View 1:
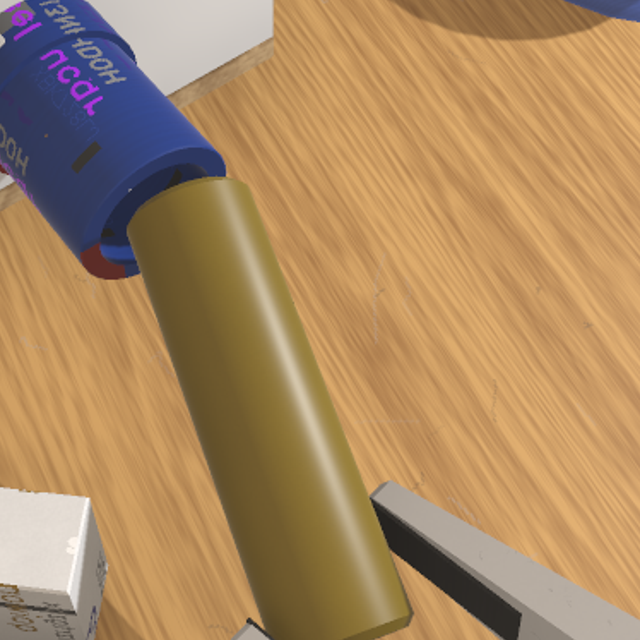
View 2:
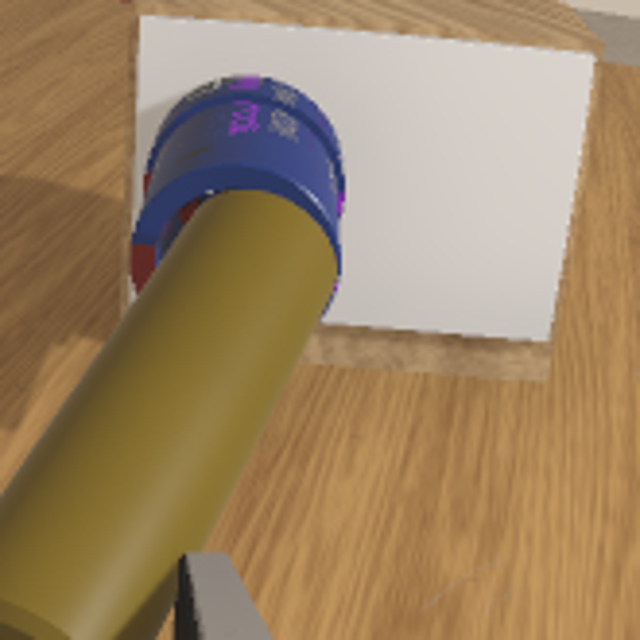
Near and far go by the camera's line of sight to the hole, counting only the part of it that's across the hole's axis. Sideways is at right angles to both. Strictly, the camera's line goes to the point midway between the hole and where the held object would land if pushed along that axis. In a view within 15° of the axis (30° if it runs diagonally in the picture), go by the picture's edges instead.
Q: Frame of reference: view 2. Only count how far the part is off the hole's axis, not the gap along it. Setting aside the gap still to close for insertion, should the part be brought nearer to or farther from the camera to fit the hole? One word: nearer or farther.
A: farther

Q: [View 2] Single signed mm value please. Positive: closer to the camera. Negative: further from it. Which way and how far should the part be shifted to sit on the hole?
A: -5.3

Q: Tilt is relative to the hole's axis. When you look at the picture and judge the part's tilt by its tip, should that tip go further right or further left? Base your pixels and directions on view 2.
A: The tip should go further left.

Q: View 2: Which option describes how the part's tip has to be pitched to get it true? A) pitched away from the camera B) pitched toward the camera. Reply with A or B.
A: A

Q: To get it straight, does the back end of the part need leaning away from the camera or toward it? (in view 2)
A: Toward the camera

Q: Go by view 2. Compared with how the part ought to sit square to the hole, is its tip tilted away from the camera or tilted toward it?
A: Toward it

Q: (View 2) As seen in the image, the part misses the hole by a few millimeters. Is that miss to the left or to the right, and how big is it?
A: To the right, 5.4 mm

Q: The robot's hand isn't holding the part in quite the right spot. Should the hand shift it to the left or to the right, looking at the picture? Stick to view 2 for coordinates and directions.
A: It should shift it to the left.

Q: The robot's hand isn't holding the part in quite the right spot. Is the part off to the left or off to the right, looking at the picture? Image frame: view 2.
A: It's off to the right.
